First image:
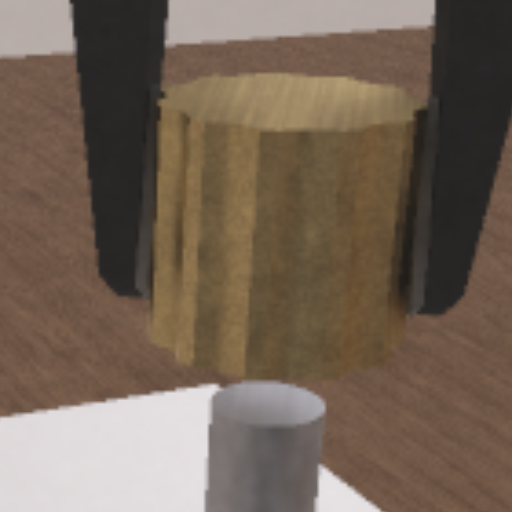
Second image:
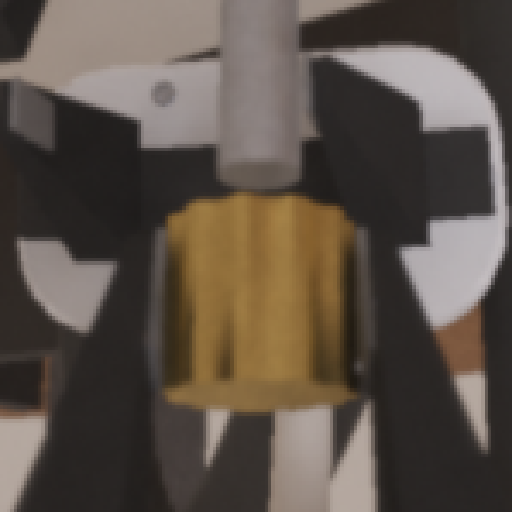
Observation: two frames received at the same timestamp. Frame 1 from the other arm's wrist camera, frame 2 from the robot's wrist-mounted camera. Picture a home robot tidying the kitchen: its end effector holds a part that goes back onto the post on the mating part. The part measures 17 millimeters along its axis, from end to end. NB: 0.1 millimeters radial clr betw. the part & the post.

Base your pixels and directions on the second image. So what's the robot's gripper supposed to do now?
It's lined up and straight, so push it straight on.
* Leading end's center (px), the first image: [273, 333]
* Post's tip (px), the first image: [267, 403]
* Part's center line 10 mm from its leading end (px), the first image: [282, 201]
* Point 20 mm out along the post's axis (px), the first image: [286, 139]
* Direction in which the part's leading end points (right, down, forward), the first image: [0.00, 0.91, 0.42]
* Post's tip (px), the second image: [259, 174]
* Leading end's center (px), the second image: [260, 226]
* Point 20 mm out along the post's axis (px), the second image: [259, 369]
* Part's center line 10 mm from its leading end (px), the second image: [259, 324]
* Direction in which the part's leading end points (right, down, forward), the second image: [0.00, -0.86, 0.51]
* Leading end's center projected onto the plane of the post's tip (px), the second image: [260, 174]
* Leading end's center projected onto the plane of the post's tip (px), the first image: [268, 403]
